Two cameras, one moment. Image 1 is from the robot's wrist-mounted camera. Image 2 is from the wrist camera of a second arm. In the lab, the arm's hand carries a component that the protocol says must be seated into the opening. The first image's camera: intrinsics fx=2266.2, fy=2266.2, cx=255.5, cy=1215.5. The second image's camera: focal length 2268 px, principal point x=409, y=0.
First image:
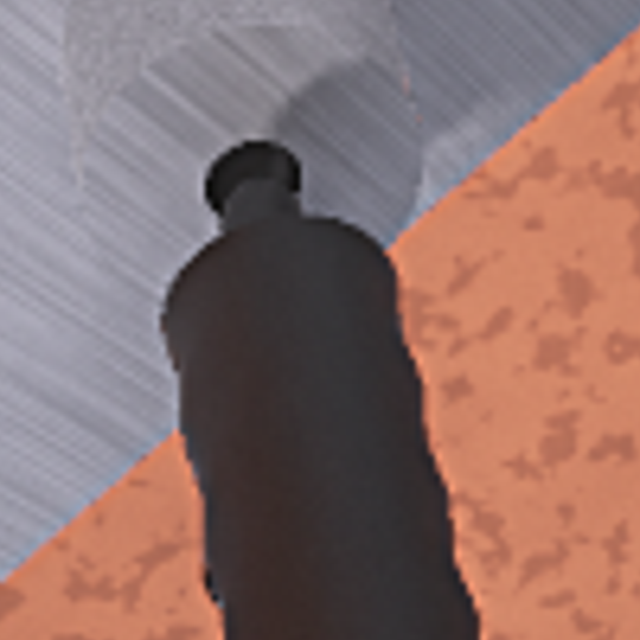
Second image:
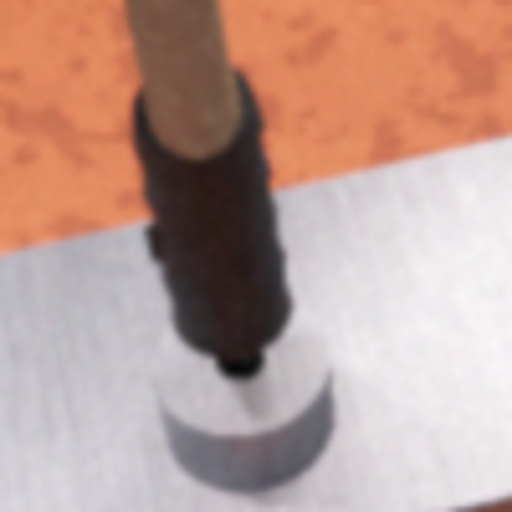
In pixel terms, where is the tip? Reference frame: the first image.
x=257, y=200

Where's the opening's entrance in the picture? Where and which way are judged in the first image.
x=253, y=183

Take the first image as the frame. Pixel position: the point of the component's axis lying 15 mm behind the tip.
x=306, y=435

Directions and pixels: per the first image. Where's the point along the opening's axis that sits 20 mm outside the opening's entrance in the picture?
x=314, y=483

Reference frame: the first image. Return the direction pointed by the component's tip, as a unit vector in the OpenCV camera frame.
[-0.15, -0.91, 0.39]

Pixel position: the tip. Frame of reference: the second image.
x=240, y=351

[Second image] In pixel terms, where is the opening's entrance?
x=241, y=361

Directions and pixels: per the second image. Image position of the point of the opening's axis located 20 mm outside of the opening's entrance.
x=220, y=230

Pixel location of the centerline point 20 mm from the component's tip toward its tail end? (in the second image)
x=216, y=227

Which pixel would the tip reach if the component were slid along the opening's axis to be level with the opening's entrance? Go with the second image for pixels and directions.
x=242, y=359

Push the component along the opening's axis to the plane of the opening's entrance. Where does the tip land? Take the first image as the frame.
x=253, y=180

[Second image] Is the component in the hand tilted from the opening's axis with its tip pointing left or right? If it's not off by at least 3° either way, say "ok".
ok

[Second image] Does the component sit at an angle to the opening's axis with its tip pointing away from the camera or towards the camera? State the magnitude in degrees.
3° away

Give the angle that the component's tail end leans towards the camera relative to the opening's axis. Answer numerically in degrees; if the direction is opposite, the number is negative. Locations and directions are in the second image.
3

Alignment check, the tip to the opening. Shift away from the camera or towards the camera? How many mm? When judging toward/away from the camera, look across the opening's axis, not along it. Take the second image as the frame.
0.2 mm towards
